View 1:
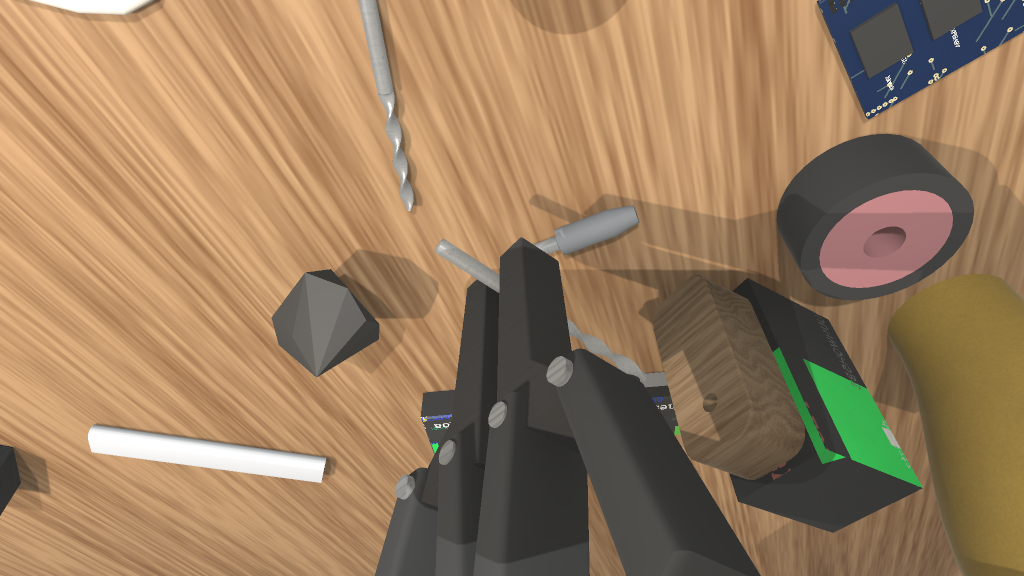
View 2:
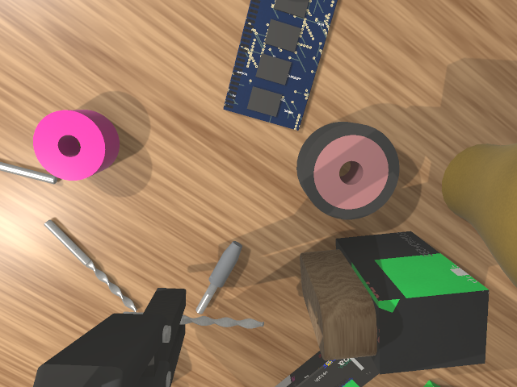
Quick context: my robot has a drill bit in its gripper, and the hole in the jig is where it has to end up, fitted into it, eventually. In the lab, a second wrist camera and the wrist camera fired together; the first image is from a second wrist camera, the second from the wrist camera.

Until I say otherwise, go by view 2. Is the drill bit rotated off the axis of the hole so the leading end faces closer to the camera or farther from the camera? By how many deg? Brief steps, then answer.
If it were straight, the drill bit would be seen about 90° from end-on
It's seen about 102° from end-on
Its rear end leans 102 - 90 = 12° farther from the camera, so its leading end points closer to the camera
=> 12° closer
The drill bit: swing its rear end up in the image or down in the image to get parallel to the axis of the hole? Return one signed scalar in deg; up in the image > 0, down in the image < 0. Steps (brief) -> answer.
Leading end at [263, 324]
30 mm back along its center line: [189, 320]
If it were straight, that would be at [184, 332]
The difference has a component of 11.9 px up in the image
At about 2.71 px/mm, that's 11.9 / 2.71 = 4.4 mm
Its rear end leans asin(4.4 / 30) = 8° that way, so its leading end points down in the image
=> -8
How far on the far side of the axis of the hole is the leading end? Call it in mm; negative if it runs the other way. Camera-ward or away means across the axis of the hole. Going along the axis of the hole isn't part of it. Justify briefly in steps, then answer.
View 2: leading end at [263, 324], hole at [316, 317]
View 1: leading end at [643, 376], hole at [710, 402]
Let g be the gap along the axis, d the offset away from view 2's camera, and s the offset downward in view 2
s ≈ 0.4 mm
In view 2 it looks 20.4 mm out along the axis: 0.99 g + 0.13 d = 20.4
In view 1 it looks 16.3 mm out along the axis: 0.75 g + 0.66 d + 0.1 s = 16.3
Solving: g = 20.4 mm, d = 1.4 mm
=> 1.4
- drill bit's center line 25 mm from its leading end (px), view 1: [561, 323]
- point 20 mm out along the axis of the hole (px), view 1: [649, 378]
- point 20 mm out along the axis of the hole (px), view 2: [264, 323]
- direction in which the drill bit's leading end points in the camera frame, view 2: [0.98, -0.02, -0.22]
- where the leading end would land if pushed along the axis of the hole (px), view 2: [316, 318]
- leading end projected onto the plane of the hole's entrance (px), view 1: [705, 401]
